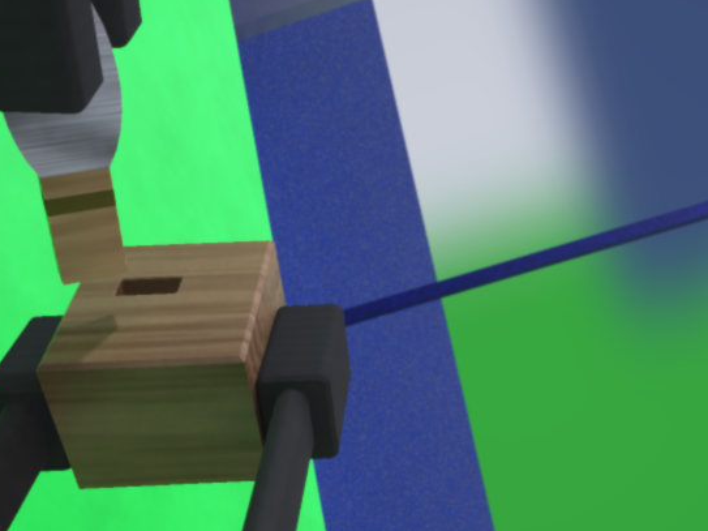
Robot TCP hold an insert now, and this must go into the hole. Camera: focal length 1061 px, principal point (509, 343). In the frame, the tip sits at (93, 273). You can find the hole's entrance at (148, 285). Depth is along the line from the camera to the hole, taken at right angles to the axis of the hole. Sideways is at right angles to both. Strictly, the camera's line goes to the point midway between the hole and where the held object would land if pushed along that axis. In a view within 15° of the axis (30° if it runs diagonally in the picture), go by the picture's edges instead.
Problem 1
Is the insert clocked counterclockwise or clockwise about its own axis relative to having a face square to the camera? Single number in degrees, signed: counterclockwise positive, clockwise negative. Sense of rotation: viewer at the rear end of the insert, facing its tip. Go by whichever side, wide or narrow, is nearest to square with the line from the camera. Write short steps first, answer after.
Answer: Across its tip, its midline runs from (60, 279) to (125, 266)
Square to the camera, that would run from (60, 277) to (125, 268)
So it's rolled about 5° counterclockwise
So: +5
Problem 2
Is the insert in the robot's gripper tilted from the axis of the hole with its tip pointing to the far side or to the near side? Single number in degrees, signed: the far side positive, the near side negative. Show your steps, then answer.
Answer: If it were straight, the insert would be seen about 60° from end-on
It's seen about 61° from end-on
Its rear end leans 61 - 60 = 1° to the far side, so its tip points to the near side
So: -1
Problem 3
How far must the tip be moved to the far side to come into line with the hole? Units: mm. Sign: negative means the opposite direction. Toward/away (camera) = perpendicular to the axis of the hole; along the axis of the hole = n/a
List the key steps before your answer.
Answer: Tip at (93, 273), hole at (148, 285)
Gap along the axis ≈ 6.0 mm
Pushed straight in, it lands at (105, 314)
Its miss has a component of 17.8 px to the near side
Scale that way ≈ 4.35 px/mm
Offset = 17.8 / 4.35 = 4.1 mm
So: +4.1
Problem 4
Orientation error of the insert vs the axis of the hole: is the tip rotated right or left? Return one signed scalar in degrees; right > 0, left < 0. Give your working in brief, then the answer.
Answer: Tip at (93, 273)
10 mm back along its center line: (78, 196)
If it were straight, that would be at (70, 198)
The difference has a component of 8.1 px right
At about 9.48 px/mm, that's 8.1 / 9.48 = 0.9 mm
Its rear end leans asin(0.9 / 10) = 5° that way, so its tip points left
So: -5
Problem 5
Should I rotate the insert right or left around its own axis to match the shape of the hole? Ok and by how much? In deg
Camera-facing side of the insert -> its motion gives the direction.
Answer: Left, 25°
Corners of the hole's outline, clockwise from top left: (120, 278), (181, 276), (176, 292), (113, 295)
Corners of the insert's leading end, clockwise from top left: (58, 272), (122, 260), (128, 273), (62, 286)
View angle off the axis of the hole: 58°
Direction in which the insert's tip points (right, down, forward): [-0.05, 0.83, 0.56]
